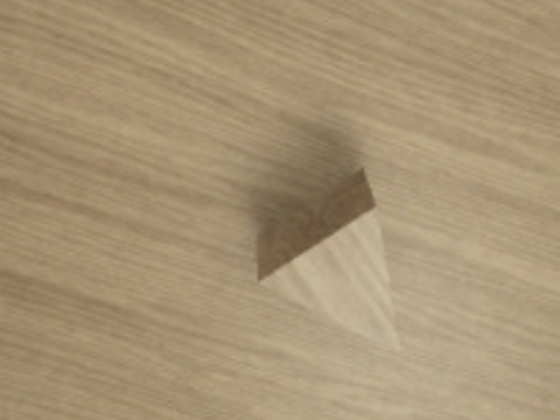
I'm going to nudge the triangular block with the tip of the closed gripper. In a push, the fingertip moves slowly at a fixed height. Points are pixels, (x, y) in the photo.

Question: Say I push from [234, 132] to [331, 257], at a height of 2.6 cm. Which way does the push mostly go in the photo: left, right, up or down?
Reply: down

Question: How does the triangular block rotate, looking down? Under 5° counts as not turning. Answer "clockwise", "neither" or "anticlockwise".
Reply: neither
